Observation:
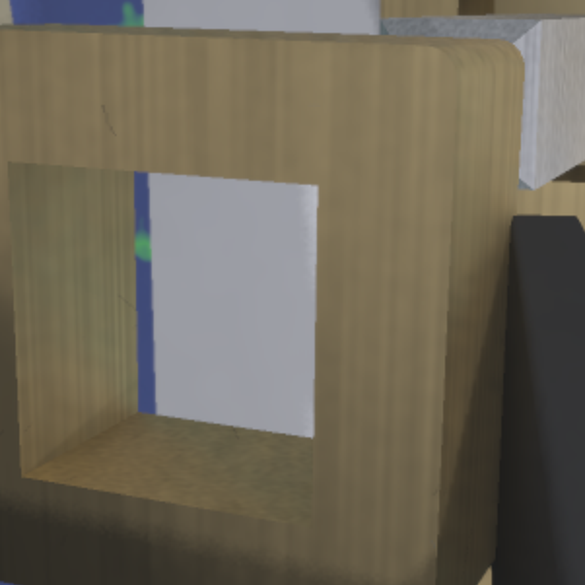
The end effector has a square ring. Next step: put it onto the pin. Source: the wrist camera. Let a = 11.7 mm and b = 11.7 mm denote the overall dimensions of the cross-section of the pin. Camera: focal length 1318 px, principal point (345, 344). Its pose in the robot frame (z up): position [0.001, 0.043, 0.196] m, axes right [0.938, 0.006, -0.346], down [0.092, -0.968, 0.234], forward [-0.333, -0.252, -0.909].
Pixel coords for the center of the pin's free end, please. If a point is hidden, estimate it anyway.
(449, 105)
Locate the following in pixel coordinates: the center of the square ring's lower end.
(262, 293)
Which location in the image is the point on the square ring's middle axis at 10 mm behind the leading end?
(194, 325)
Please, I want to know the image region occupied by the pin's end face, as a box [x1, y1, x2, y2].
[395, 48, 505, 163]
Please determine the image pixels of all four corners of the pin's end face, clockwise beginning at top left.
(397, 48), (505, 50), (501, 163), (395, 158)
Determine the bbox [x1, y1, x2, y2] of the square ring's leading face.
[35, 22, 527, 572]
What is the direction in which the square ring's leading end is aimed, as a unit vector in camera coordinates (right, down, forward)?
[0.36, -0.23, 0.90]
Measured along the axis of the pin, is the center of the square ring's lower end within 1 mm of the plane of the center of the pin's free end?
no
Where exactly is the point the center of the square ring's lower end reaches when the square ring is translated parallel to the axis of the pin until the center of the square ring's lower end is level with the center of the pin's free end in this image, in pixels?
(317, 266)
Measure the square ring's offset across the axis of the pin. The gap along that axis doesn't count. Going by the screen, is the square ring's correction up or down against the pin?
The correction is up on the screen.
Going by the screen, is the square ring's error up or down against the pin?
The error is down on the screen.
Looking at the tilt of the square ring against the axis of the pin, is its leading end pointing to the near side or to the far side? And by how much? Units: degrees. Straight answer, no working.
1° to the near side
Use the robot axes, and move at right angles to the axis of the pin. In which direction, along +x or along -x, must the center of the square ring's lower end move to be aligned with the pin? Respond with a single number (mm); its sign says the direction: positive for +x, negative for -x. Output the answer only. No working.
10
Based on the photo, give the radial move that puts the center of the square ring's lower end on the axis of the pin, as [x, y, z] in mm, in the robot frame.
[9.9, 12.1, 0.0]
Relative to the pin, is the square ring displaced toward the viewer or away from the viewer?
Away from the viewer
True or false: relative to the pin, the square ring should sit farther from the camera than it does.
False
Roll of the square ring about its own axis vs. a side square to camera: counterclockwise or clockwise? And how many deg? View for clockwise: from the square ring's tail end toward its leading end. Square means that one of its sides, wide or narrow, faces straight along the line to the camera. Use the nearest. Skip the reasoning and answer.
29° clockwise
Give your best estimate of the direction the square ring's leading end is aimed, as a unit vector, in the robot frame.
[0.02, 0.00, -1.00]
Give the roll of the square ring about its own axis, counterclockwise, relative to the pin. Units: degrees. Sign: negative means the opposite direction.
-1
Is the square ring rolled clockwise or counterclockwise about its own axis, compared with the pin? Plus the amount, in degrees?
1° clockwise
